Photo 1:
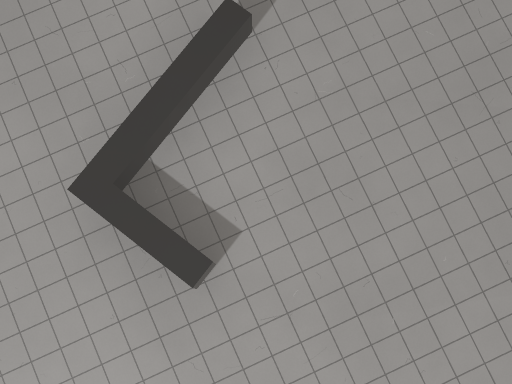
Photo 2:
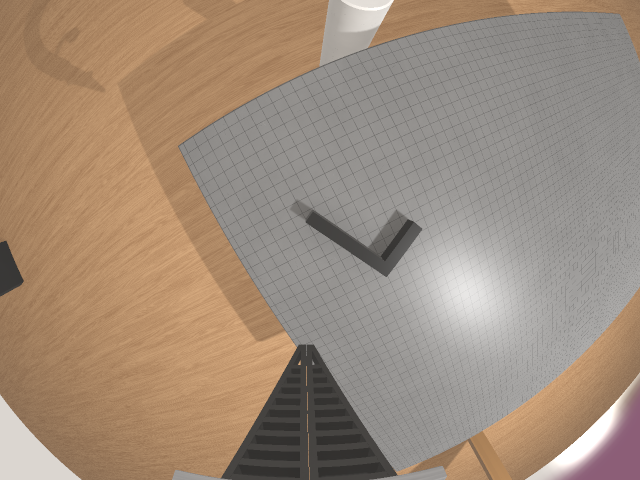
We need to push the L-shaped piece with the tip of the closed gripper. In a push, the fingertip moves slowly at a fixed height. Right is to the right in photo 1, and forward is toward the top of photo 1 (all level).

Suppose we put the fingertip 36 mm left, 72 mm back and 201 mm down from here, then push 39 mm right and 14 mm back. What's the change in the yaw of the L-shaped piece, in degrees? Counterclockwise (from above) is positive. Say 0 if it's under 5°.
16
